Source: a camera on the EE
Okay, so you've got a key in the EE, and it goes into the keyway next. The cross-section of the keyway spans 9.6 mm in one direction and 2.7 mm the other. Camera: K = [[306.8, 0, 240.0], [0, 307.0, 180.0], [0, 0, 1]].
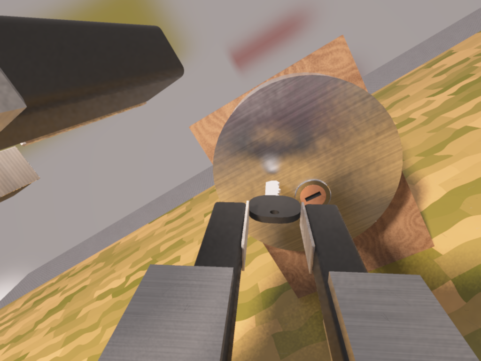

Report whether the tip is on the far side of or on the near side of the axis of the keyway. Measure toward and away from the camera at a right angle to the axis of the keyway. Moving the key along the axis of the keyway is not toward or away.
Near side
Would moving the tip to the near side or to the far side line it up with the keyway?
Far side
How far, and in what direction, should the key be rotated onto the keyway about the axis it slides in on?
30 degrees counterclockwise
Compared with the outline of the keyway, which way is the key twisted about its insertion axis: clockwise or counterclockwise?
It's twisted clockwise.
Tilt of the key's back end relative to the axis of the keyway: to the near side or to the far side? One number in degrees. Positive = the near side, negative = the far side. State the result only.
+2
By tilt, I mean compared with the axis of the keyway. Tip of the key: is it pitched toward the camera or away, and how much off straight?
Away, 2°
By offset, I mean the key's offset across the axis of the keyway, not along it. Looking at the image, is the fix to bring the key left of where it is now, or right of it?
The fix is to bring it right.
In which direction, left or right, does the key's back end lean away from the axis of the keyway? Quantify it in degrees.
Left, 1°
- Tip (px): (274, 182)
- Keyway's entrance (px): (313, 196)
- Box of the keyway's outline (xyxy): [304, 191, 321, 201]
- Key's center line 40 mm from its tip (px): (274, 214)
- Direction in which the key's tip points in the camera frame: [0.10, -0.35, 0.93]
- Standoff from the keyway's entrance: 6.7 mm
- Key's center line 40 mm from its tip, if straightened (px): (275, 216)
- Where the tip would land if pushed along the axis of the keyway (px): (273, 177)
